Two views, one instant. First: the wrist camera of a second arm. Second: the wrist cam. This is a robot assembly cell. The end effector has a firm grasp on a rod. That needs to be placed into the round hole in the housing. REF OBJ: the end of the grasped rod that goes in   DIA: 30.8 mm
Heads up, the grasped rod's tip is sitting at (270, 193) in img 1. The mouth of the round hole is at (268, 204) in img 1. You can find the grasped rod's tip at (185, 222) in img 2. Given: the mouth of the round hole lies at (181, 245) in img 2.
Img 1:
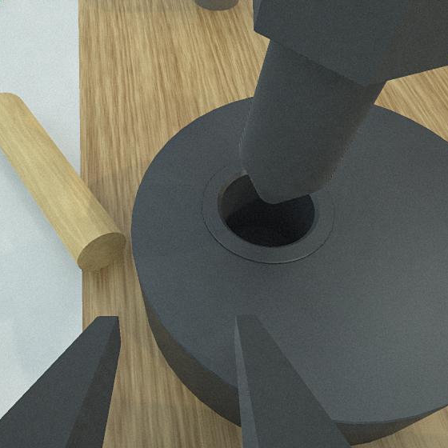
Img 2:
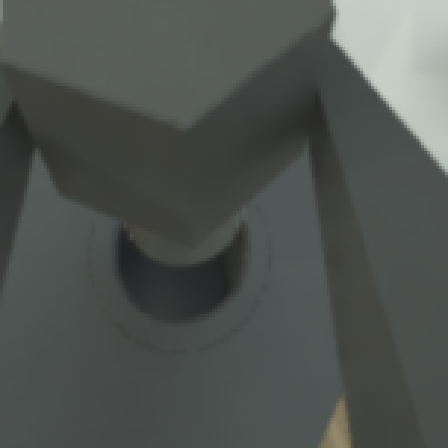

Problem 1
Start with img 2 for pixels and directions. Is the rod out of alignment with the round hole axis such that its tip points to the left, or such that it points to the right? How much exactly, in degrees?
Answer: right, 7 degrees

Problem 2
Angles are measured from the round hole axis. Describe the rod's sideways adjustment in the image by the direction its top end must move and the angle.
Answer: Right, 7°

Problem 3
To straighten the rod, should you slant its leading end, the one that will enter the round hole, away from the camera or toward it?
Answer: toward

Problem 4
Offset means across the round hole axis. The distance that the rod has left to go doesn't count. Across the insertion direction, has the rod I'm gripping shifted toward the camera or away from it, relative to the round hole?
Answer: It has shifted away from the camera.

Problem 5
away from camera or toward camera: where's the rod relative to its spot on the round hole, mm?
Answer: away from camera, 2.6 mm

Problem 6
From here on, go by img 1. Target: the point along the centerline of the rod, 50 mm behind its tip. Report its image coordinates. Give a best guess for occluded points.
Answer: (322, 73)

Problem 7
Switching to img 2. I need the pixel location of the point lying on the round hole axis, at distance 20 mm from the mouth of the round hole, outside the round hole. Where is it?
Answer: (189, 218)

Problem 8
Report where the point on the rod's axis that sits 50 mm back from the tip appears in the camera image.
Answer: (178, 143)

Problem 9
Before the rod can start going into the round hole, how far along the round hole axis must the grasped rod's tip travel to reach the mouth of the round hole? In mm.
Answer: 9.9 mm

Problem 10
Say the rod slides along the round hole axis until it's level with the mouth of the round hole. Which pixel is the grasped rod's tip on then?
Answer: (182, 235)

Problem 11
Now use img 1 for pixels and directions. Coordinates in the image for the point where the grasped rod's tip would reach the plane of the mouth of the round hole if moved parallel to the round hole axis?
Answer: (267, 210)
